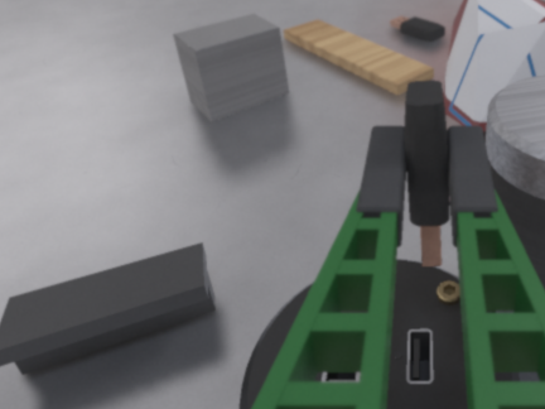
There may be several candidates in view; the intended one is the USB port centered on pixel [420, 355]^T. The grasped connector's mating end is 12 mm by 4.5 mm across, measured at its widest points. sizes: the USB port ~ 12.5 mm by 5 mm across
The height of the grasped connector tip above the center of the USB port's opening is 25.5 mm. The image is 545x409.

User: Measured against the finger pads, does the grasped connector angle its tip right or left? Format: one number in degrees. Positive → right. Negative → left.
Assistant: 2.5

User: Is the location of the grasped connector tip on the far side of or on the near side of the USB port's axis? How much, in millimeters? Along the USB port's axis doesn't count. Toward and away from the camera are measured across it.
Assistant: 9 mm to the far side

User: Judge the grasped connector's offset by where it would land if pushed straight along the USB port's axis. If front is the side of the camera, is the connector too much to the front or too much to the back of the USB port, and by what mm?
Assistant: Too much to the back, 9 mm.
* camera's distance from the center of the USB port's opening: 13.6 cm

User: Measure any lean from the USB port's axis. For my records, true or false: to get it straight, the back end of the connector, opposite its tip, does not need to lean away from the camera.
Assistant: True
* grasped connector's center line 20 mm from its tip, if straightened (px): [432, 182]

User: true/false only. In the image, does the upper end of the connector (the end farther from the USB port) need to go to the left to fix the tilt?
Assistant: false

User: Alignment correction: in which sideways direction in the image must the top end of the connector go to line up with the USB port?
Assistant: Right
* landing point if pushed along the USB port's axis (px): [431, 321]
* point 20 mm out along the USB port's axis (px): [419, 299]

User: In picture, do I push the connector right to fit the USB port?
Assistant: No

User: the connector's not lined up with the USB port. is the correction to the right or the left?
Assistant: to the left
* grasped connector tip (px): [431, 249]
